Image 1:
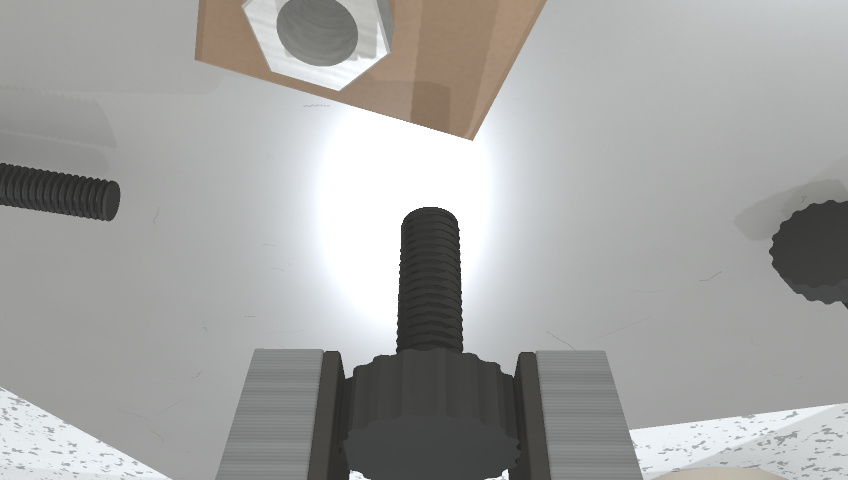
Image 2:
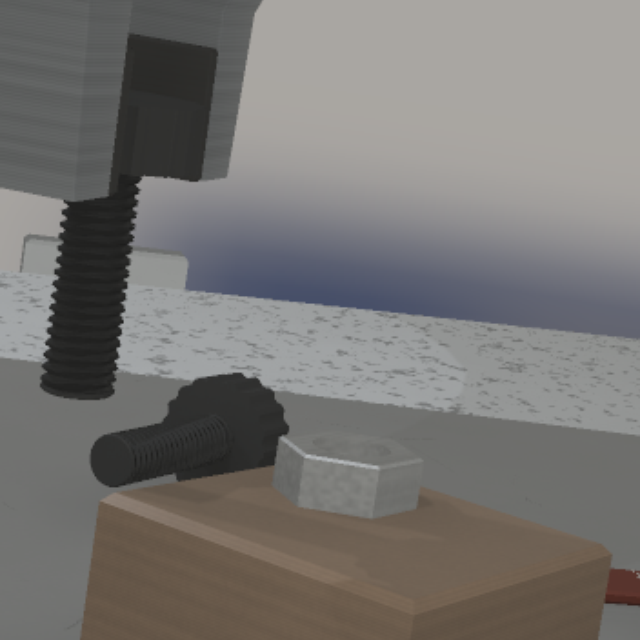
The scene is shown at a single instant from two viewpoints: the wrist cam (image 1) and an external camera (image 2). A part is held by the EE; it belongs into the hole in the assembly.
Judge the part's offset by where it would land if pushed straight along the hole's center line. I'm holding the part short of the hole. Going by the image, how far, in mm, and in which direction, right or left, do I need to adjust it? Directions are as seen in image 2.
37.4 mm, right
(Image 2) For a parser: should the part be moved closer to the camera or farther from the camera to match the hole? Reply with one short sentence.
It should be moved farther from the camera.
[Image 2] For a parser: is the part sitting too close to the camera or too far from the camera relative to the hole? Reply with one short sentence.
It is too close to the camera.
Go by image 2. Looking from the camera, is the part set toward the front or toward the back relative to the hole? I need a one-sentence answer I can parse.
It is set toward the front.
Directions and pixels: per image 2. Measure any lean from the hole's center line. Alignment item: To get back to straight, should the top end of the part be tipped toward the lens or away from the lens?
The top end should be tipped 1.7° away from the lens.
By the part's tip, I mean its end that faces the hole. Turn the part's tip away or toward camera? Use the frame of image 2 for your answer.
toward
